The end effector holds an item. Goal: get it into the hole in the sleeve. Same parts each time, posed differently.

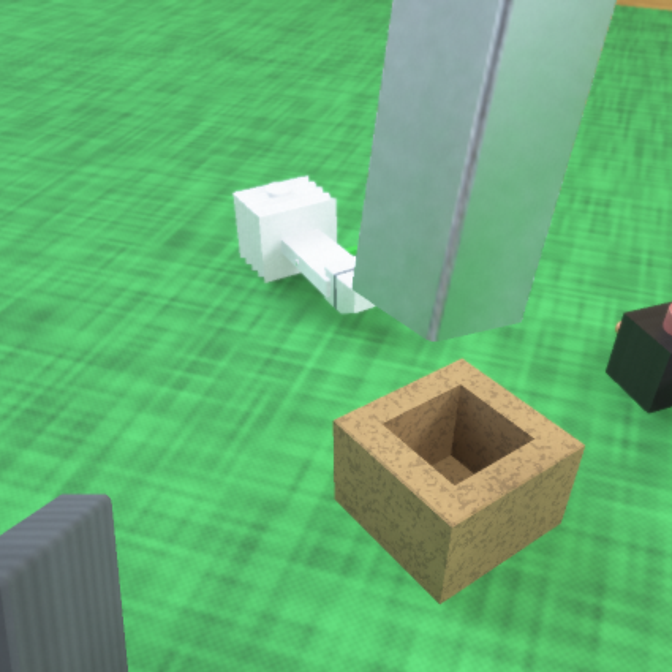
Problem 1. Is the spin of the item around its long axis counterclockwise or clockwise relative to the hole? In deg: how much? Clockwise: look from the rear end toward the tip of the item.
clockwise, 1 degree
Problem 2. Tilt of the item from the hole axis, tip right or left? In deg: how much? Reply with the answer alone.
left, 6 degrees
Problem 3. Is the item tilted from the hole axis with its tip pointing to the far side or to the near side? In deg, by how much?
near side, 9 degrees
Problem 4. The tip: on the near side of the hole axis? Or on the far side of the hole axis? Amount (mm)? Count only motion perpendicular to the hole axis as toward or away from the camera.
near side, 6 mm
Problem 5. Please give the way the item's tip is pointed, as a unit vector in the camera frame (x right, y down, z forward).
[-0.15, 0.79, 0.59]

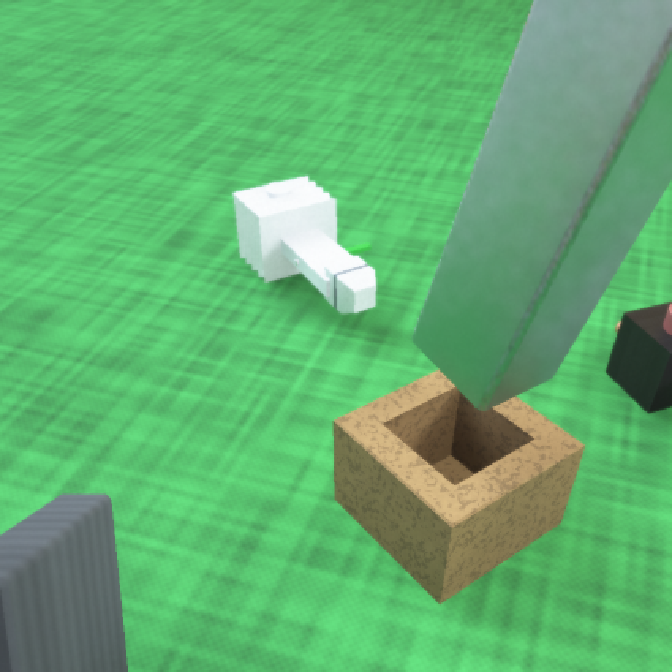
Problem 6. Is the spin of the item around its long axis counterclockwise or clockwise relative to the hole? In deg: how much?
counterclockwise, 1 degree
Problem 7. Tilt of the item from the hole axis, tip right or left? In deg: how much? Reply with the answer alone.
left, 13 degrees
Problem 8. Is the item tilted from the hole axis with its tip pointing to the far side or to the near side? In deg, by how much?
far side, 5 degrees
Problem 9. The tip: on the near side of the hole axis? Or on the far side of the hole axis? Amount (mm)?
far side, 5 mm
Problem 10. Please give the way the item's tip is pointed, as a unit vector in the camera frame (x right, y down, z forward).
[-0.22, 0.59, 0.78]

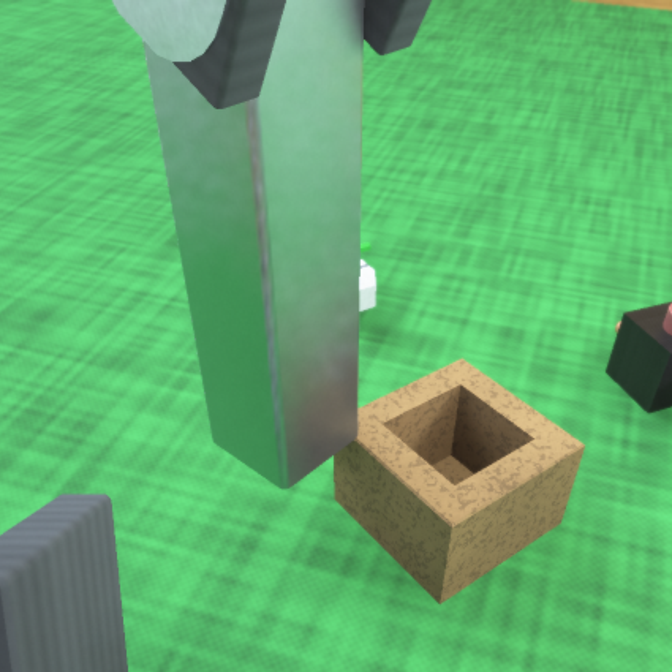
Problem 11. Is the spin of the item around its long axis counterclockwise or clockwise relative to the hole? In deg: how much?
counterclockwise, 11 degrees
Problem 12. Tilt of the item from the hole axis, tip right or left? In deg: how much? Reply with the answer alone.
0 degrees
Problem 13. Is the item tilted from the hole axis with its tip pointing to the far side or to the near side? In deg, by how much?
0 degrees
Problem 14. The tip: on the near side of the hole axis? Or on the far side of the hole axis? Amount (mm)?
near side, 4 mm
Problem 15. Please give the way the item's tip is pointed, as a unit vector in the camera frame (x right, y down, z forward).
[-0.02, 0.71, 0.71]

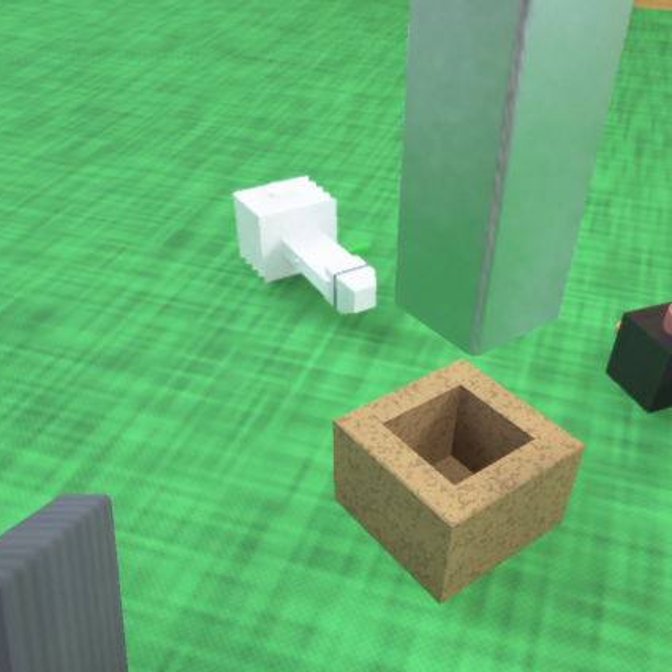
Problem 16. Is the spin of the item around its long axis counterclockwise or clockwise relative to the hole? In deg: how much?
0 degrees
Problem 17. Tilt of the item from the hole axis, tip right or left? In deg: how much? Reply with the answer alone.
0 degrees
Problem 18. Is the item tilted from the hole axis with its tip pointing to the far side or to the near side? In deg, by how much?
0 degrees
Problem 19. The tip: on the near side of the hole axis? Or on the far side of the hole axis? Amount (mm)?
0 mm
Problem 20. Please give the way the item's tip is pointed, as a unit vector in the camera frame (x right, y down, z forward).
[-0.02, 0.71, 0.71]
